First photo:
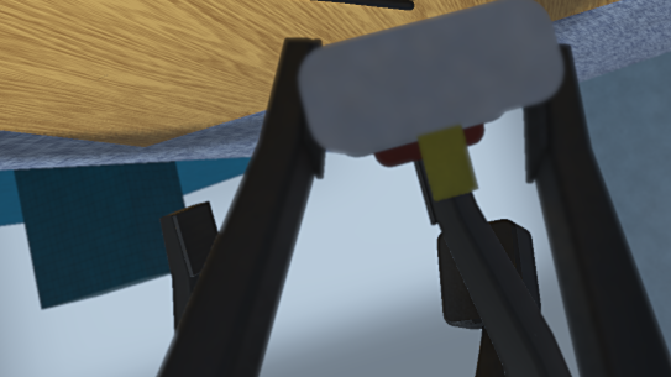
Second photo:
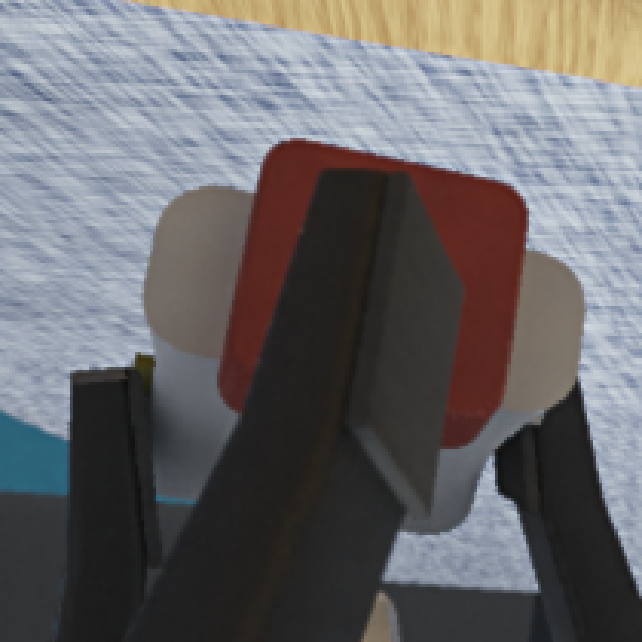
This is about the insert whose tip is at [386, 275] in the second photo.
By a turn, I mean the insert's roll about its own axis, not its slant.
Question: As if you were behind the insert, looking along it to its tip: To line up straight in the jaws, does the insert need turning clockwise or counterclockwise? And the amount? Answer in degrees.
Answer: clockwise, 17°
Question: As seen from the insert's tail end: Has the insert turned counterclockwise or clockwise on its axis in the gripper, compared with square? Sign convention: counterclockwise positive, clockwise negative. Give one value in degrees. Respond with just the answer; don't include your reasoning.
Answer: +17
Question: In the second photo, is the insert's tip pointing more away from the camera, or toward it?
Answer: toward
